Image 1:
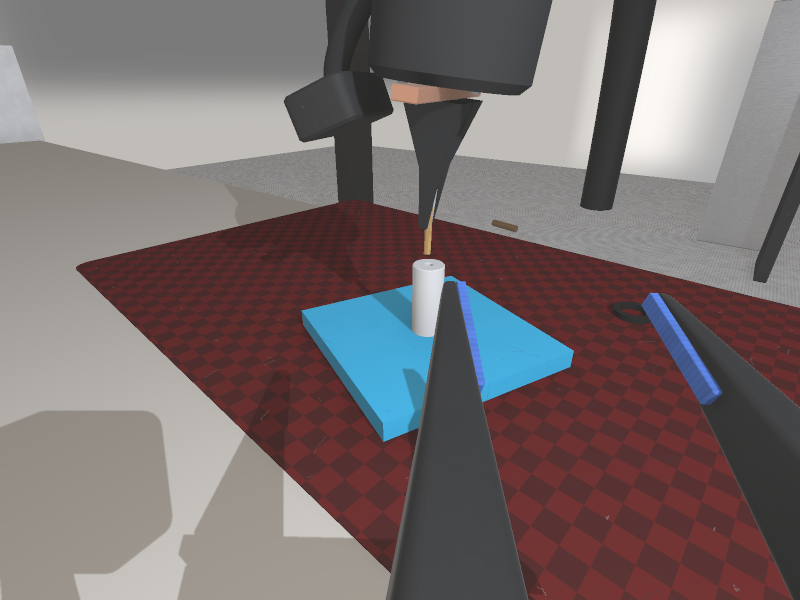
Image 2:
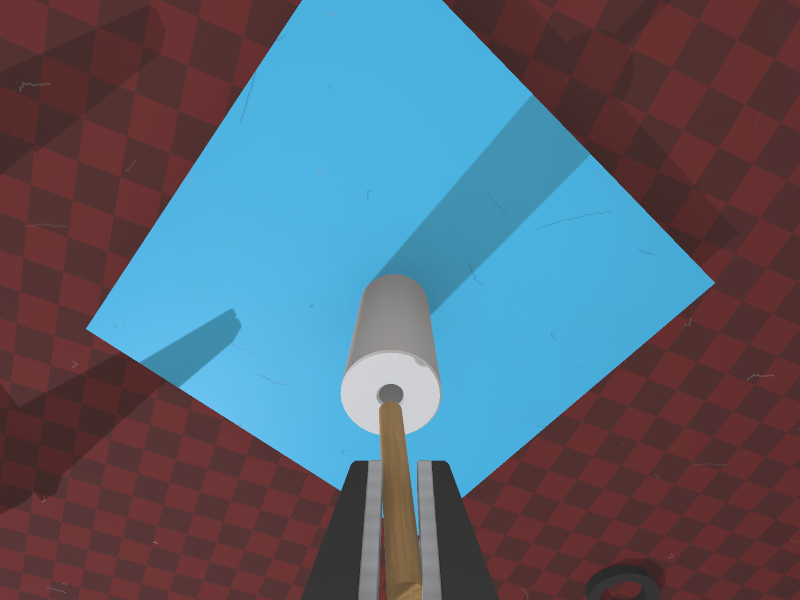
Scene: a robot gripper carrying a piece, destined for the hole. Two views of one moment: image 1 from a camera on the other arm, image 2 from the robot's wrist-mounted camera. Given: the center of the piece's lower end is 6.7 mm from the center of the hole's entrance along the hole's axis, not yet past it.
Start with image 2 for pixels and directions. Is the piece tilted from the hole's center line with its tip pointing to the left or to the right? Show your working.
Tip at (390, 411)
30 mm back along its center line: (403, 567)
If it were straight, that would be at (385, 568)
The difference has a component of 18.6 px to the right
At about 8.77 px/mm, that's 18.6 / 8.77 = 2.1 mm
Its tail end leans asin(2.1 / 30) = 4° that way, so its tip points to the left
Answer: left
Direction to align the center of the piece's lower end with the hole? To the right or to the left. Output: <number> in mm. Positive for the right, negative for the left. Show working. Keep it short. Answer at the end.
Tip at (390, 411), hole at (391, 395)
Gap along the axis ≈ 6.7 mm
Pushed straight in, it lands at (391, 390)
Its miss has a component of 0.3 px to the left
Scale that way ≈ 5.23 px/mm
Offset = 0.3 / 5.23 = 0.1 mm
Answer: 0.1
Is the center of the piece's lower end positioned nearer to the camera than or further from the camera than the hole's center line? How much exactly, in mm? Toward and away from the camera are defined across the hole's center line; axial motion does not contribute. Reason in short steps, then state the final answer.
Image 2: tip at (390, 411), hole at (391, 395)
Image 1: tip at (427, 253), hole at (428, 264)
Let g be the gap along the axis, d the offset away from image 2's camera, and s the offset to the right in image 2
s ≈ -0.1 mm
In image 2 it looks 2.6 mm out along the axis: 0.55 g + 0.83 d = 2.6
In image 1 it looks 6.4 mm out along the axis: 0.93 g - 0.12 d + 0.36 s = 6.4
Solving: g = 6.7 mm, d = -1.3 mm
Answer: nearer, 1.3 mm
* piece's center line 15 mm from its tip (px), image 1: (428, 229)
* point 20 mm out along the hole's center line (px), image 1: (429, 232)
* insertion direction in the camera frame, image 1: [0.00, 0.89, 0.45]
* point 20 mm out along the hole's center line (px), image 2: (388, 471)
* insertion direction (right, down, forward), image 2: [0.00, -0.36, 0.93]
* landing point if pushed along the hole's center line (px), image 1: (426, 264)
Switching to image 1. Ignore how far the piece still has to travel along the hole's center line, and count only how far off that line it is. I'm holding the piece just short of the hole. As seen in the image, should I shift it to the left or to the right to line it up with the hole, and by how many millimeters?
To the right, 1.2 mm
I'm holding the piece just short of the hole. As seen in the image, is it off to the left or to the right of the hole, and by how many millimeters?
To the left, 1.2 mm
